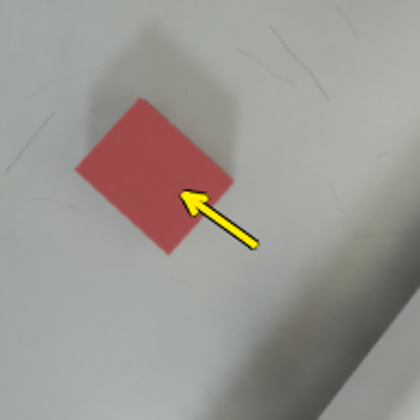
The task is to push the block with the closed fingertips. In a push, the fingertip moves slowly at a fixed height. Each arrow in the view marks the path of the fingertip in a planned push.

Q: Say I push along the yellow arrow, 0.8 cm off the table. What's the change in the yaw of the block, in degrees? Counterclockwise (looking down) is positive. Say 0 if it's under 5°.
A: 0
